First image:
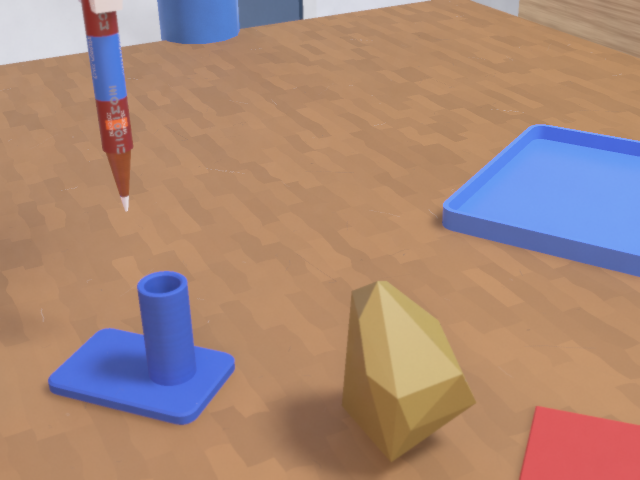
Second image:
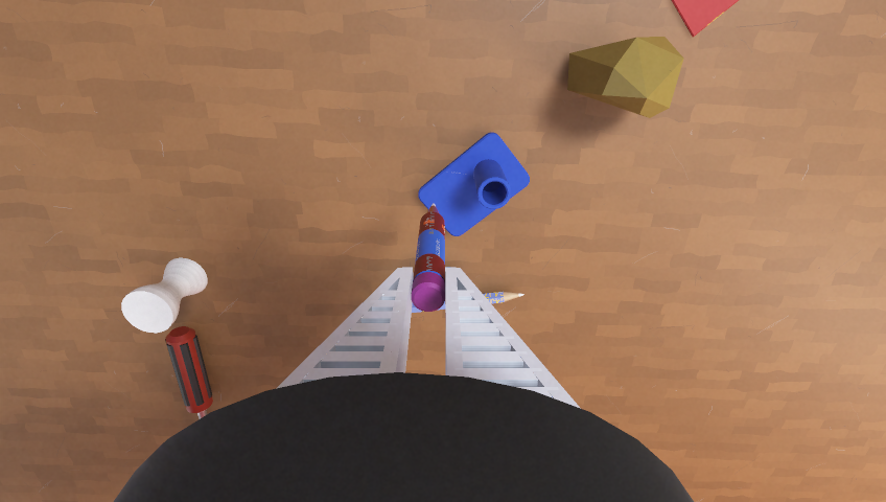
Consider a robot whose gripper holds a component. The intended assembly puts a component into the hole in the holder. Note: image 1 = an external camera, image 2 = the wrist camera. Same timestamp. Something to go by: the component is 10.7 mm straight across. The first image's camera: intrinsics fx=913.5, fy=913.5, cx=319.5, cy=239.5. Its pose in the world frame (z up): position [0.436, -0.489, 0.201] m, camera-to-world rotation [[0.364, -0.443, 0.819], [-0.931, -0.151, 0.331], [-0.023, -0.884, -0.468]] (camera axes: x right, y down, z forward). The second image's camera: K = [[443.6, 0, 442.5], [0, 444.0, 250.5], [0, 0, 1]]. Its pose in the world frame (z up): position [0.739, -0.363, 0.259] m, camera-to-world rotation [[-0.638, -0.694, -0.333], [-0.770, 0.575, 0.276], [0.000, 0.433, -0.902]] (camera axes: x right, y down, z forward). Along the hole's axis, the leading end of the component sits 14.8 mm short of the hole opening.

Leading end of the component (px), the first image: (126, 210)
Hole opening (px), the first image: (162, 282)
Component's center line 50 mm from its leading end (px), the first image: (108, 76)
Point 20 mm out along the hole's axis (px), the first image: (155, 231)
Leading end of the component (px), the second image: (433, 204)
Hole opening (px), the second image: (494, 193)
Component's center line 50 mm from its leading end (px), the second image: (430, 248)
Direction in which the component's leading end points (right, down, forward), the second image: [0.00, -0.43, 0.90]
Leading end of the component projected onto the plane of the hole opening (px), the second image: (434, 194)
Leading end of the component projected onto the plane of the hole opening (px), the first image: (131, 246)
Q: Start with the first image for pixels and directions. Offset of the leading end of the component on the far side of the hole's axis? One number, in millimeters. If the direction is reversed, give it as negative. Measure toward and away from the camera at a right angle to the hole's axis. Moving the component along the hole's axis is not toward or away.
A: 29.6
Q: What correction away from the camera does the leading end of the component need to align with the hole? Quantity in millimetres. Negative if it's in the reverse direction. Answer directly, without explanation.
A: -29.6
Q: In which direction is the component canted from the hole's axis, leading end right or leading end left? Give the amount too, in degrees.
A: 0°
